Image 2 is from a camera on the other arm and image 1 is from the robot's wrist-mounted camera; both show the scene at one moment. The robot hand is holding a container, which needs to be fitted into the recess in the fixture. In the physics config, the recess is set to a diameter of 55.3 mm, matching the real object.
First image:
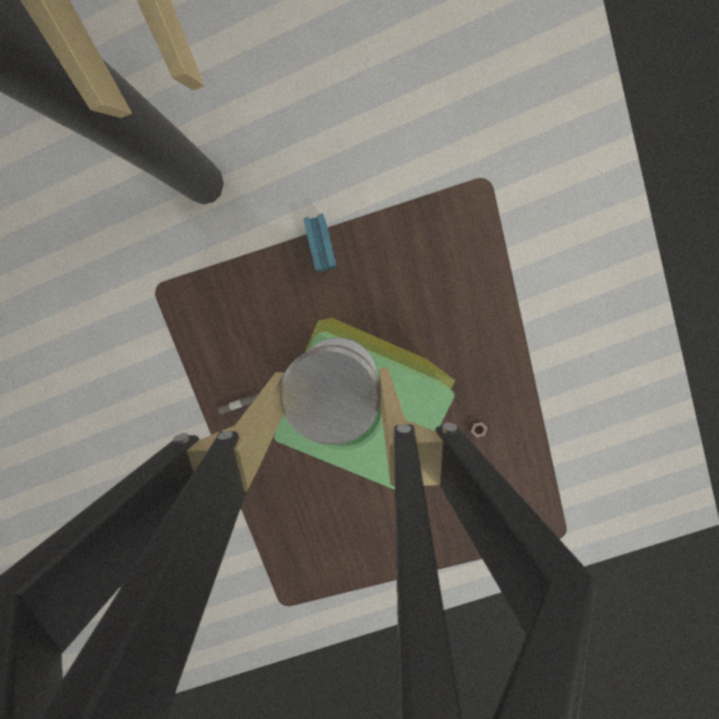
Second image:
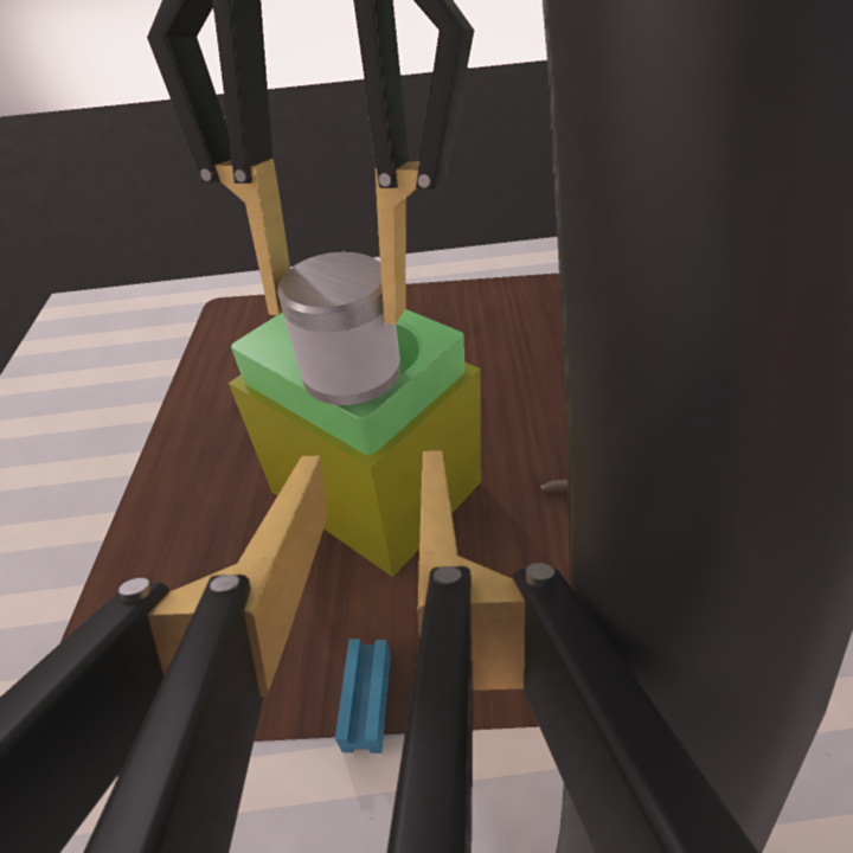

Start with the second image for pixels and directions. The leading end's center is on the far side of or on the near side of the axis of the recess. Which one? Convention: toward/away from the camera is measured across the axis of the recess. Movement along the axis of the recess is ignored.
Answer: near side

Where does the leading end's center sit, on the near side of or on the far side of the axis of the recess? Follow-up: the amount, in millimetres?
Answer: near side, 24 mm

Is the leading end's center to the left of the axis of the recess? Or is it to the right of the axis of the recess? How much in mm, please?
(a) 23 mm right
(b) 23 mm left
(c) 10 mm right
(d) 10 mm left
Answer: d

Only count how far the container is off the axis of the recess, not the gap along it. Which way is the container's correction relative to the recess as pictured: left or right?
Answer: Right
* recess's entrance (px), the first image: [341, 409]
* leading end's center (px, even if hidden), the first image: [339, 374]
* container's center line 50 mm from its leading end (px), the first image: [330, 395]
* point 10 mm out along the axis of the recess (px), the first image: [340, 414]
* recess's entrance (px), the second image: [367, 348]
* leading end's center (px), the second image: [352, 374]
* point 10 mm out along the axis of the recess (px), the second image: [365, 333]
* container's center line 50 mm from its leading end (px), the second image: [334, 288]
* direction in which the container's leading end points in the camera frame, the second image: [0.07, 0.70, 0.71]
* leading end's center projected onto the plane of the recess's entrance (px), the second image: [353, 379]
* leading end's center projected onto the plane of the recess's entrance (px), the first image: [339, 373]

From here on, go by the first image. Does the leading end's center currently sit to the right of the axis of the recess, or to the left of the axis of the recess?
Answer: left

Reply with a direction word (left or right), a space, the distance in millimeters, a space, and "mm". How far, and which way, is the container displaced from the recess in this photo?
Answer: left 8 mm

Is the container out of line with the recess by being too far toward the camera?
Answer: Yes

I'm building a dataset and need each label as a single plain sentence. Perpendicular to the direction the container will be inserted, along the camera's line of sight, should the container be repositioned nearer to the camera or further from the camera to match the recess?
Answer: It should be repositioned further from the camera.
